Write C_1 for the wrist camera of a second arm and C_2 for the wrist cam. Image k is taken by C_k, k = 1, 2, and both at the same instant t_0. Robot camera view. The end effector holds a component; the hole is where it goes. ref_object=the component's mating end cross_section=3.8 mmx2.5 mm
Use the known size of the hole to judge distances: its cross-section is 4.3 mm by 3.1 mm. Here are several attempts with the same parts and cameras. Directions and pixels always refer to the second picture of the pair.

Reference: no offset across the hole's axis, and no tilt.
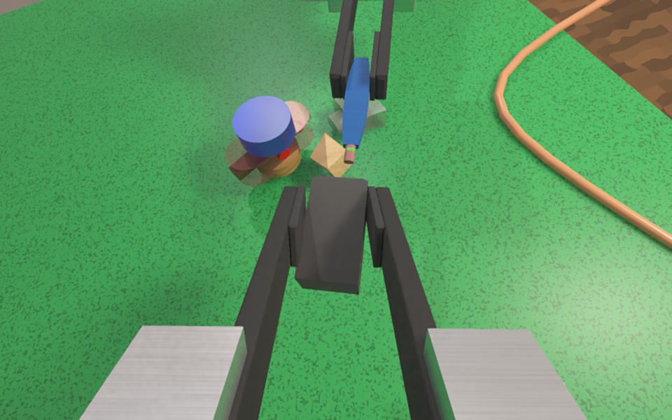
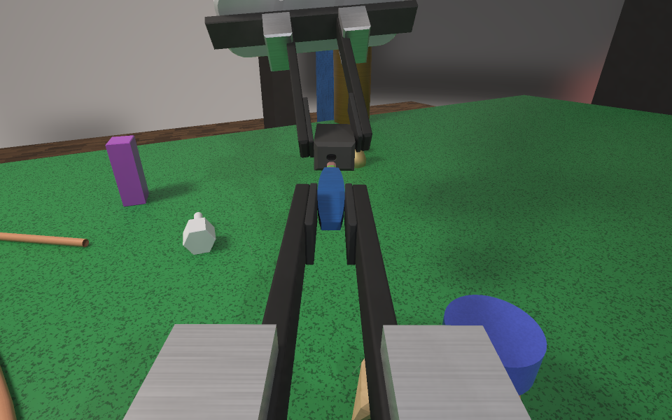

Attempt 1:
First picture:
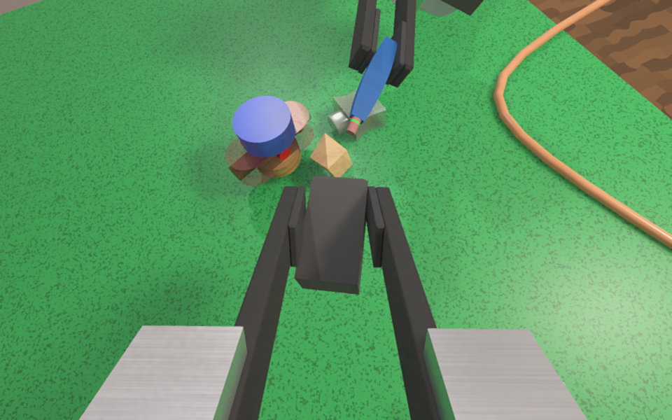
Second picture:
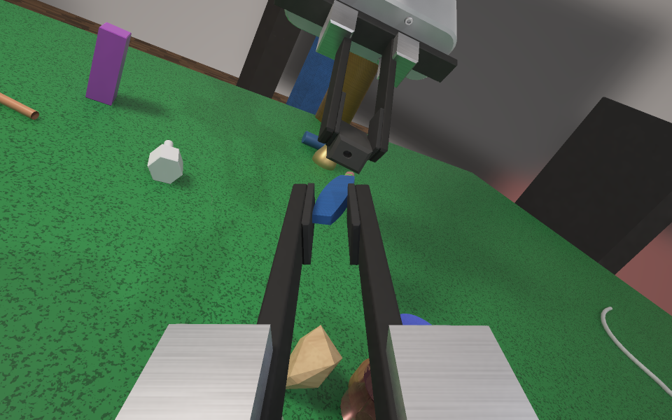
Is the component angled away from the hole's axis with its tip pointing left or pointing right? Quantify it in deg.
Right, 11°
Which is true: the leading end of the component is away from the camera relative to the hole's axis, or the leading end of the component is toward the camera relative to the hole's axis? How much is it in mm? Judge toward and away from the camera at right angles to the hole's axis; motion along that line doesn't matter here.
Away, 1 mm

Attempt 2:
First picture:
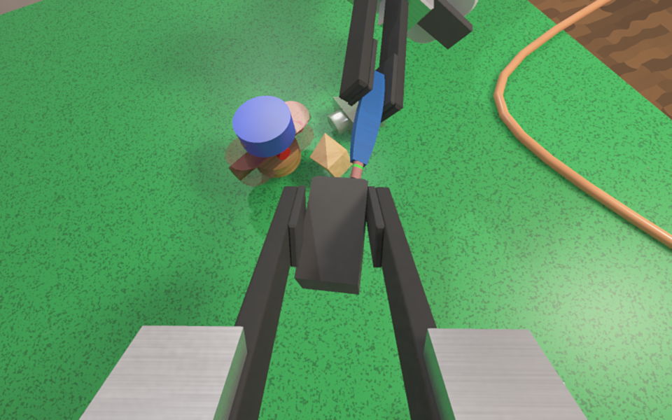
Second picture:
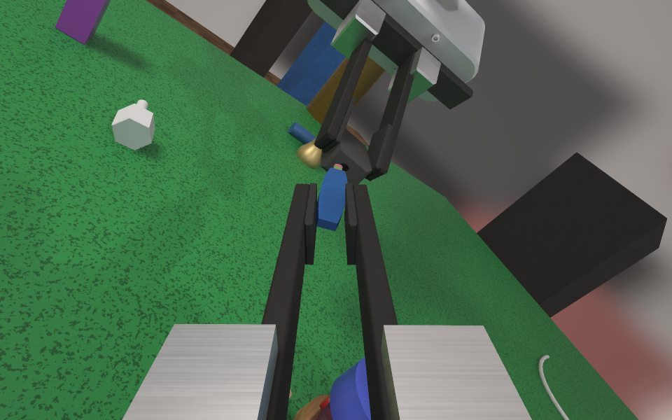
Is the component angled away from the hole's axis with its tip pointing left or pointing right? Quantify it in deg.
Right, 4°
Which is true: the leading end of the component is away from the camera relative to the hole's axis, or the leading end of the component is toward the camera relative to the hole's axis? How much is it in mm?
Toward, 2 mm

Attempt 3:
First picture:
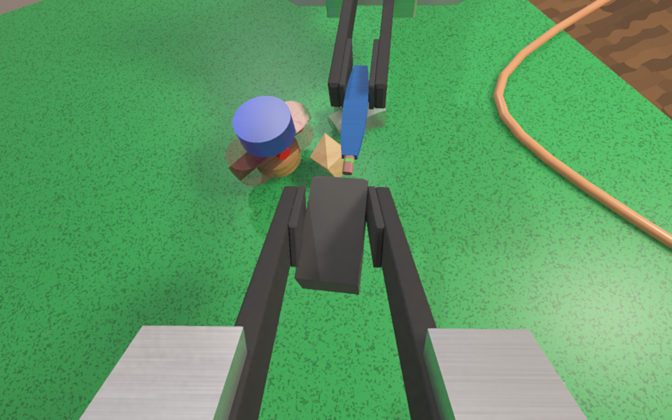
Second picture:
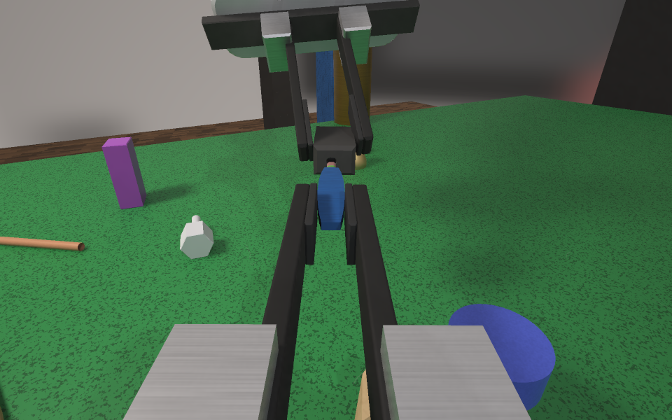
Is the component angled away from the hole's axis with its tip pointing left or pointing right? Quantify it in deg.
0°
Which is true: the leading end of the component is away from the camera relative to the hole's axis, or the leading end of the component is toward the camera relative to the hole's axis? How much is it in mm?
0 mm
